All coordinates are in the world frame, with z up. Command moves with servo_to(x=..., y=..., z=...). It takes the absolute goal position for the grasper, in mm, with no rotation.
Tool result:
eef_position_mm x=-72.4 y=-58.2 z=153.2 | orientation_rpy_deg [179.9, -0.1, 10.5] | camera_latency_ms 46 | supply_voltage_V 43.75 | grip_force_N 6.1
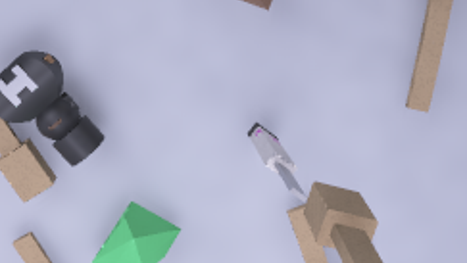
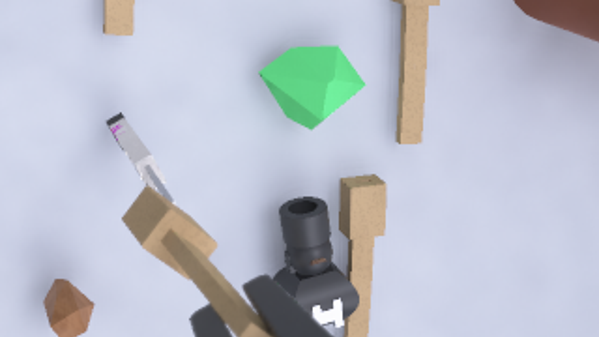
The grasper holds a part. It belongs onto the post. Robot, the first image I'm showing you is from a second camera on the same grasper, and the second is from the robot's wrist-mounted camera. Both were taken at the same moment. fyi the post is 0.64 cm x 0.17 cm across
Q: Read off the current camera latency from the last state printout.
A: 46 ms
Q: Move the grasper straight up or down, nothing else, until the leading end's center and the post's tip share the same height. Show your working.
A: Now at x=-72.4 y=-58.2 z=153.2
Move by x=0.0 y=0.0 z=-10.8
x: -72.4 + 0.0 = -72.4
y: -58.2 + 0.0 = -58.2
z: 153.2 - 10.8 = 142.4
Answer: servo_to(x=-72.4, y=-58.2, z=142.4)
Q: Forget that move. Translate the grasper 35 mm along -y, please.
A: servo_to(x=-72.4, y=-93.2, z=153.2)
